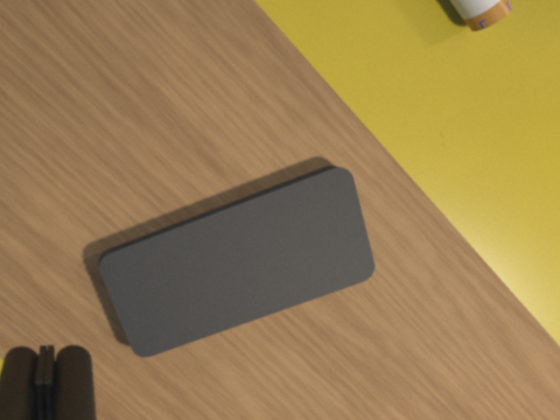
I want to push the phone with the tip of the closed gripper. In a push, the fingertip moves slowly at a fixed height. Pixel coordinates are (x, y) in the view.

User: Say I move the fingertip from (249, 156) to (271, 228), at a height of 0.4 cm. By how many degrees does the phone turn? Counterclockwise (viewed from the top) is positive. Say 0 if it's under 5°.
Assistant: -20
